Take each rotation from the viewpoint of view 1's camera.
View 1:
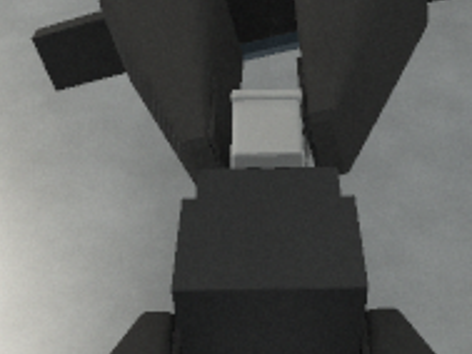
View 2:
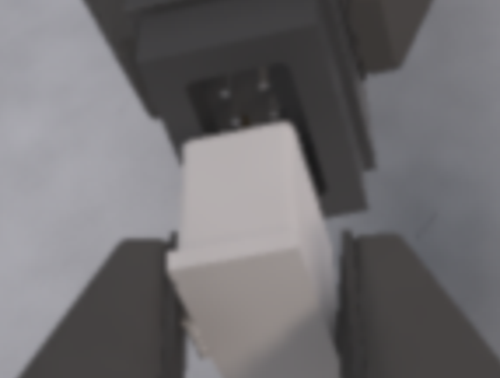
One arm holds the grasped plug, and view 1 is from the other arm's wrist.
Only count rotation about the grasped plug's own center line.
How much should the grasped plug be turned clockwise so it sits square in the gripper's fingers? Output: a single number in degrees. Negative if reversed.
-14
